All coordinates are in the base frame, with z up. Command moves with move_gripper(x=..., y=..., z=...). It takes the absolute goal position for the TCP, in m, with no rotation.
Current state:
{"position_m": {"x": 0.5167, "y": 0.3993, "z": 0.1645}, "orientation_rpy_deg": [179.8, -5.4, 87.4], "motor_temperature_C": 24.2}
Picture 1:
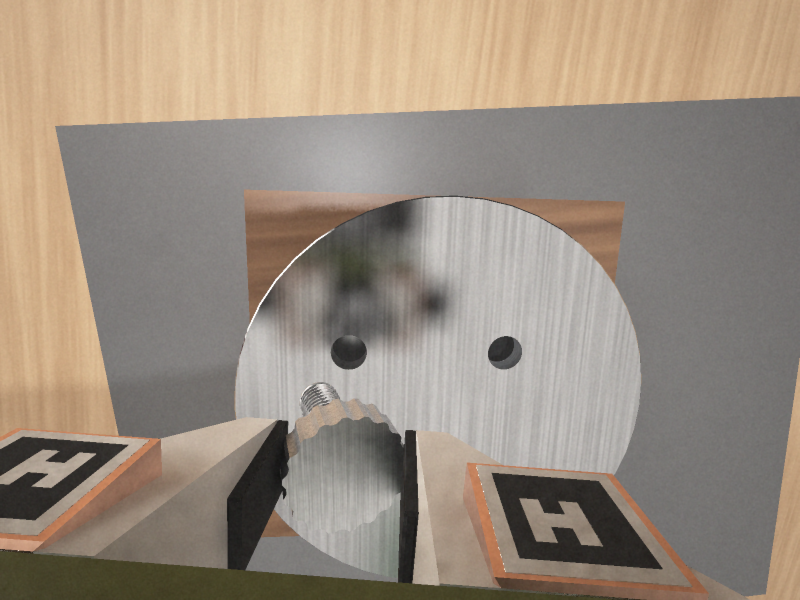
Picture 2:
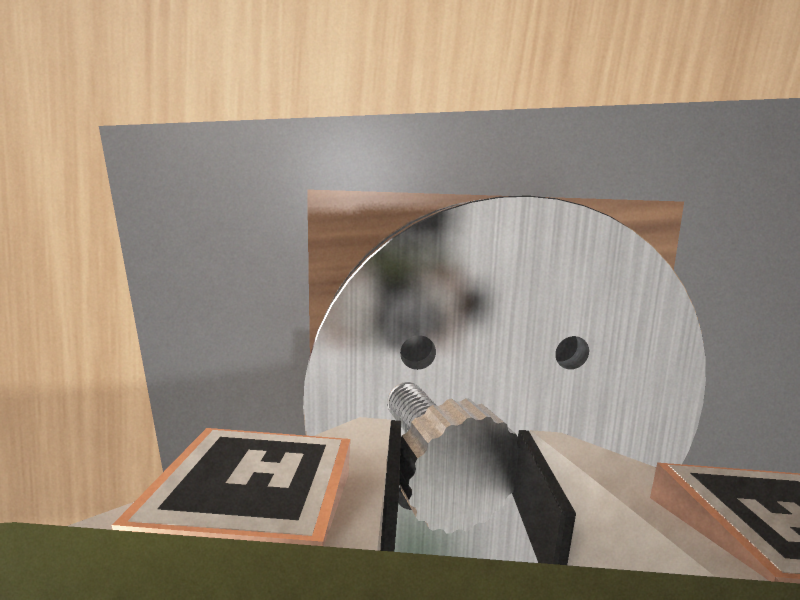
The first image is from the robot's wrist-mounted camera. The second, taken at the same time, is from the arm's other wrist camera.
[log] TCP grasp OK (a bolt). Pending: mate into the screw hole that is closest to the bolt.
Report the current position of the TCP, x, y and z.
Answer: {"x": 0.5167, "y": 0.3993, "z": 0.1645}
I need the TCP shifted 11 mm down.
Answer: move_gripper(x=0.5167, y=0.3993, z=0.1535)
